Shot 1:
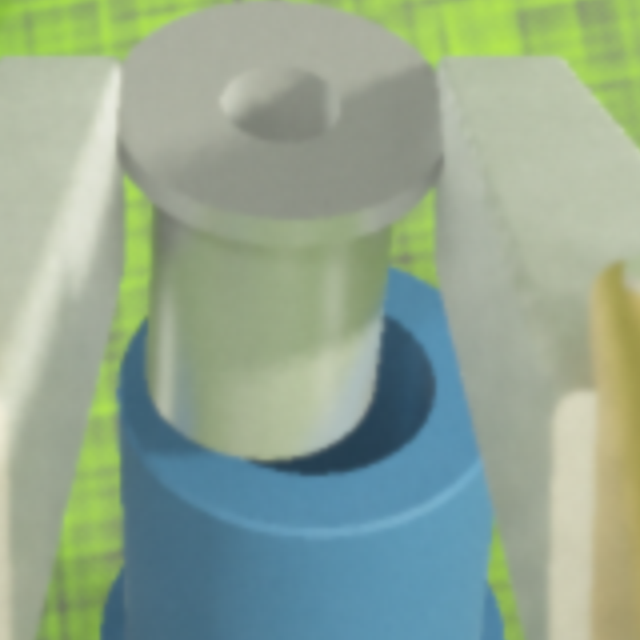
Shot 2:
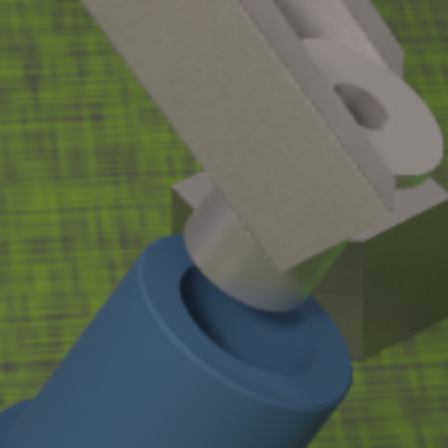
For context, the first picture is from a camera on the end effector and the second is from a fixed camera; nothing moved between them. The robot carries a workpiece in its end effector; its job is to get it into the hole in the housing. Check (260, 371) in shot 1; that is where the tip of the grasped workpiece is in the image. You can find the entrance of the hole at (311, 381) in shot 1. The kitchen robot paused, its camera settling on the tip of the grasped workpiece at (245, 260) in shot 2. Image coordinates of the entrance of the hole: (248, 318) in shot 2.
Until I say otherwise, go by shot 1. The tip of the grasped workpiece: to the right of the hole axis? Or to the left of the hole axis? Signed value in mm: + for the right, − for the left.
-3.4
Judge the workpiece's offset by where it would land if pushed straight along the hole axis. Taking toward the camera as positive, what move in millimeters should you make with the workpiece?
-3.1 mm
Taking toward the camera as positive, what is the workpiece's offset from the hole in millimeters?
3.1 mm
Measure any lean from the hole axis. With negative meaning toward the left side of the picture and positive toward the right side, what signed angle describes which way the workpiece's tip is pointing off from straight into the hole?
-2°
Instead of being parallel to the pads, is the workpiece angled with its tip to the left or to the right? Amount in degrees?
Left, 3 deg
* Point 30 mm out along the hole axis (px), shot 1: (324, 26)
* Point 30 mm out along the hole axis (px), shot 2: (403, 111)
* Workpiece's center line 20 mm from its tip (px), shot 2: (346, 125)
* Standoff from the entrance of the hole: 4.0 mm
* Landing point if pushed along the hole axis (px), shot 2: (225, 287)
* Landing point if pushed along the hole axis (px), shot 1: (259, 414)
